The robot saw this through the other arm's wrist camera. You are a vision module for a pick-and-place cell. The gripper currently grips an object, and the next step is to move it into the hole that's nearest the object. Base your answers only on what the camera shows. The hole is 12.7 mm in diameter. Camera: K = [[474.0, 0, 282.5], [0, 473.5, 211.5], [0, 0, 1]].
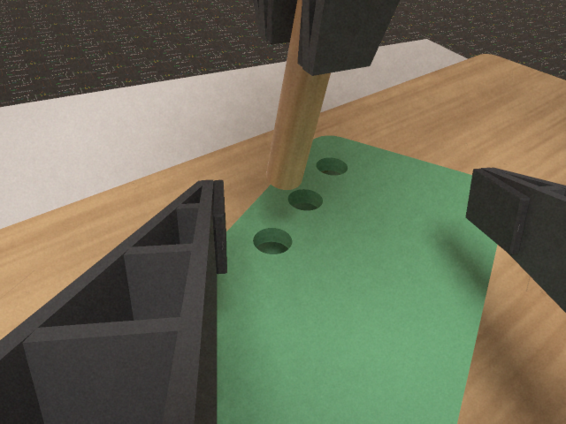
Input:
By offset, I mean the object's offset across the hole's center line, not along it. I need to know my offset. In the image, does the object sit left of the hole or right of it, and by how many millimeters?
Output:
Right of it, 2 mm
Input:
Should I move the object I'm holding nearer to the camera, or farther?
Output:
I should move it nearer.
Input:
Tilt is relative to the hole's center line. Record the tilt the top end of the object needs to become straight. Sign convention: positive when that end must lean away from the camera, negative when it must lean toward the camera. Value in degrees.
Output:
10°
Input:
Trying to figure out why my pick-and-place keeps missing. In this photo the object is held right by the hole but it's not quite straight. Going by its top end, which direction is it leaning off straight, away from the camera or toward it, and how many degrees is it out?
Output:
Toward the camera, 10°
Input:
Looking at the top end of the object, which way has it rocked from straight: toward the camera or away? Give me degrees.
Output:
Toward the camera, 10°
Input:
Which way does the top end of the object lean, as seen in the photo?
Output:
Right
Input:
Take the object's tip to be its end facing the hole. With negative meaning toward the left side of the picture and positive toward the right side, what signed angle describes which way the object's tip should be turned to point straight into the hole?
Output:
+6°
